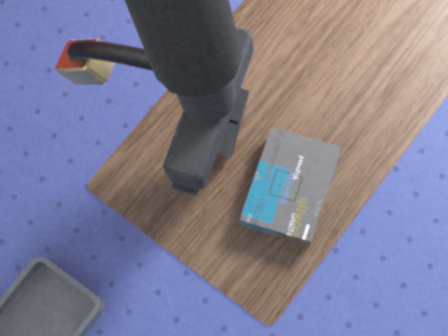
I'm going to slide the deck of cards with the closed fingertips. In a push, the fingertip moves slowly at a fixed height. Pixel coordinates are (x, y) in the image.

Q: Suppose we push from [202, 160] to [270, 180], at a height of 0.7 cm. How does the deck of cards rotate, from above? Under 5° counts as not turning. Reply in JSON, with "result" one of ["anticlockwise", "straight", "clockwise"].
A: {"result": "straight"}
